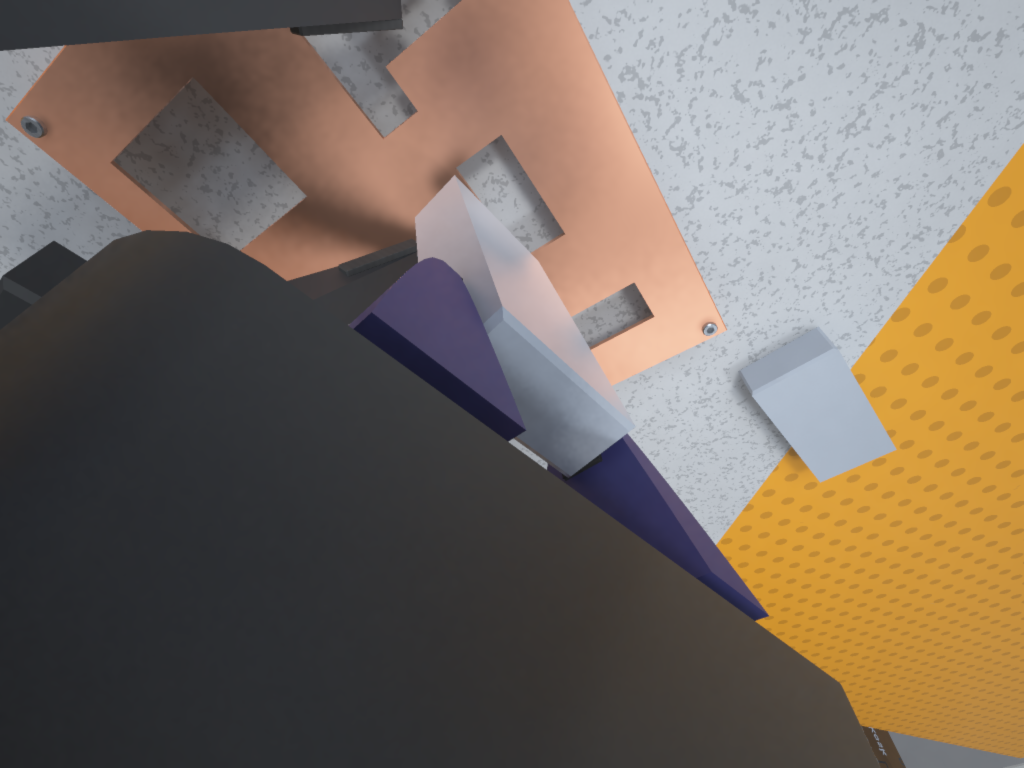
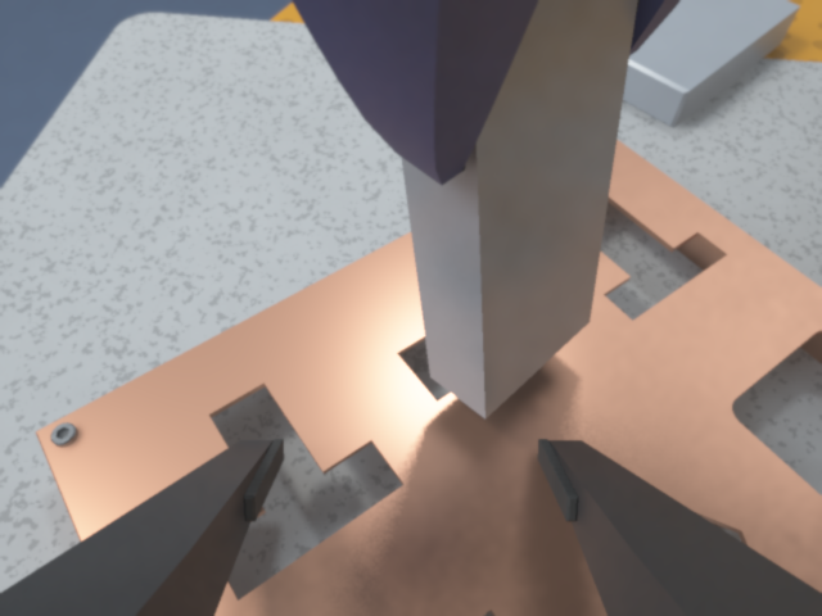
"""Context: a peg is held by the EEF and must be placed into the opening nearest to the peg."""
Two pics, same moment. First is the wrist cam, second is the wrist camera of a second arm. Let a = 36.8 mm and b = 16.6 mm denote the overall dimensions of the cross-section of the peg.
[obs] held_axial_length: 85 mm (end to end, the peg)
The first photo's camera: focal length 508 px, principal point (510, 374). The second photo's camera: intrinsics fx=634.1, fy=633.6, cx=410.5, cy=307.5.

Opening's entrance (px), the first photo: (512, 202)
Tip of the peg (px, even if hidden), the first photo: (478, 238)
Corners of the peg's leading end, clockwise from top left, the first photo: (454, 180), (532, 259), (500, 289), (420, 216)
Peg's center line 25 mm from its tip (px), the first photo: (490, 270)
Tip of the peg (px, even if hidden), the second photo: (511, 352)
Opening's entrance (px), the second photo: (474, 340)
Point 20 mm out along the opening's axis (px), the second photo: (482, 293)
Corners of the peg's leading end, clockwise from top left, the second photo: (438, 380), (534, 298), (582, 325), (485, 415)
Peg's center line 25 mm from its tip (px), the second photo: (513, 274)
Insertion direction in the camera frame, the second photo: [-0.01, 0.58, 0.81]
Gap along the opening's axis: 11.0 mm
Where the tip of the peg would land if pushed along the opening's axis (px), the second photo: (505, 375)
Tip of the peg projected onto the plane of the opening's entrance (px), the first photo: (479, 223)

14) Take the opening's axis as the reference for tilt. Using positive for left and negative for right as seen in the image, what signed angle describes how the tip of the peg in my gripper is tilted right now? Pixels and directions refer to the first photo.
8°

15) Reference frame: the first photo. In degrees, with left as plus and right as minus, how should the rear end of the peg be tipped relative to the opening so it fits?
+8°

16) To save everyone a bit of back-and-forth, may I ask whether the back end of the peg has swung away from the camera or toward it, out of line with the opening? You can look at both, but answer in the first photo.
Toward

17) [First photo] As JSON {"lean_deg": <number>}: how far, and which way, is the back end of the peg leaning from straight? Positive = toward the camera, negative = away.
{"lean_deg": 6}

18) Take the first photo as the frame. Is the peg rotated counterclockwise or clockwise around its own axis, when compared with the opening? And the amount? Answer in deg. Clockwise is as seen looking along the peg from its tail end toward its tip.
8 deg counterclockwise

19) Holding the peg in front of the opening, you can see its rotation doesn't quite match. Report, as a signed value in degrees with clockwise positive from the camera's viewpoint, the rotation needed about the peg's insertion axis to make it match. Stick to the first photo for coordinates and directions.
+8 degrees

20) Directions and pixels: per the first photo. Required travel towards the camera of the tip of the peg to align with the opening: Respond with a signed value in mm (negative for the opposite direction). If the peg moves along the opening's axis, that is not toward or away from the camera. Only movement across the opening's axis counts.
6.7

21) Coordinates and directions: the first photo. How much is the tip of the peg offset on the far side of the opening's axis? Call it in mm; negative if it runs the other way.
6.7

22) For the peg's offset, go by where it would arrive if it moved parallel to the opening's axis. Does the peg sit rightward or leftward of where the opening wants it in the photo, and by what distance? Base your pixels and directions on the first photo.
Leftward, 10.7 mm

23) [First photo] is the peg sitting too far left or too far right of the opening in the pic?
too far left
